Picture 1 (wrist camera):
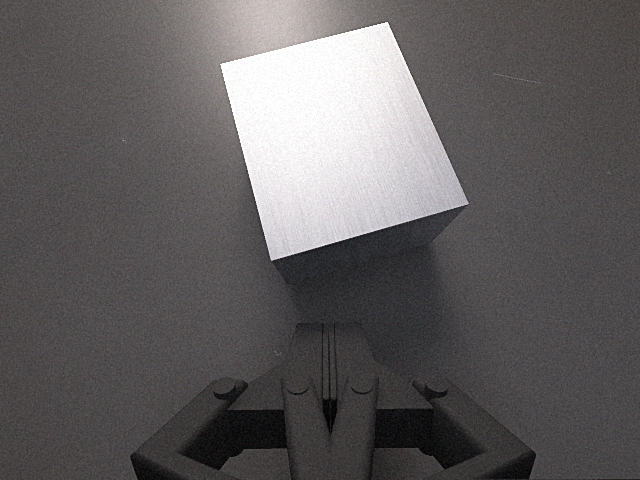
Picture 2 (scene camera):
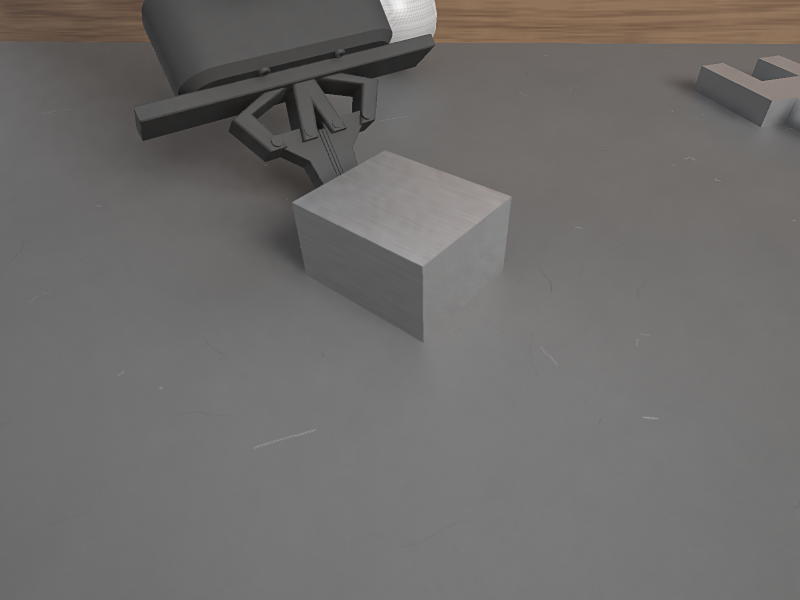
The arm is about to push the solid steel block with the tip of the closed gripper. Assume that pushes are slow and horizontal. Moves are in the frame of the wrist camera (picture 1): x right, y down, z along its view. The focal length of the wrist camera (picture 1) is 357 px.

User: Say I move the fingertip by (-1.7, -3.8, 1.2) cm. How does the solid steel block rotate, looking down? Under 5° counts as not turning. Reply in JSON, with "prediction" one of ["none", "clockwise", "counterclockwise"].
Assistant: {"prediction": "clockwise"}

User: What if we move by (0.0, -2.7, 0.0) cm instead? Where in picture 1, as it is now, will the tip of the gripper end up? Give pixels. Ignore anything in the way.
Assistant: (328, 242)

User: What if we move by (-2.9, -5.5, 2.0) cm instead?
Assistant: (241, 158)

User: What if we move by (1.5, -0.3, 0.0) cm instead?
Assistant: (383, 326)
